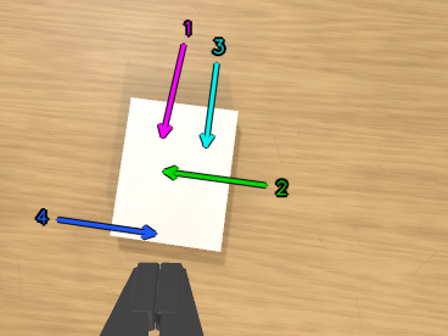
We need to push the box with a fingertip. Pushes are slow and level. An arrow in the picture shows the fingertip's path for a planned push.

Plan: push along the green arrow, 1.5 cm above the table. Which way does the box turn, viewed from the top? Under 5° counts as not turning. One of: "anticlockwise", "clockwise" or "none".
none
